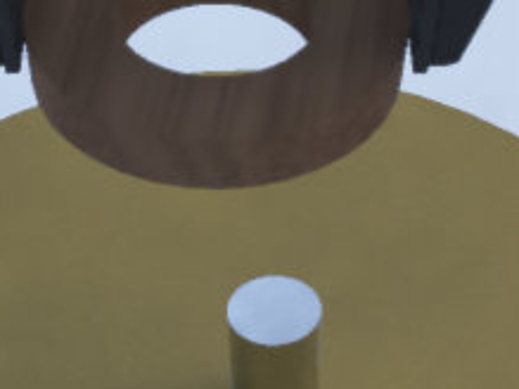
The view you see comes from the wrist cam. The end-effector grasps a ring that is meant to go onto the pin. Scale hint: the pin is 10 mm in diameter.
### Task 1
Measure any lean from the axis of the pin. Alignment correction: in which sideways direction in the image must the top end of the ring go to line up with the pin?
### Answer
Left
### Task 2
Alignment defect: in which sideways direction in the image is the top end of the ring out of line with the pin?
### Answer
Right
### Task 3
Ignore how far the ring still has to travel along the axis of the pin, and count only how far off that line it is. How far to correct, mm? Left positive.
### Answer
-5 mm
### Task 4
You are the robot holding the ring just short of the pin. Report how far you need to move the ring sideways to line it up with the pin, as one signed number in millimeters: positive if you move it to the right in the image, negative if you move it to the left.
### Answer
+5 mm
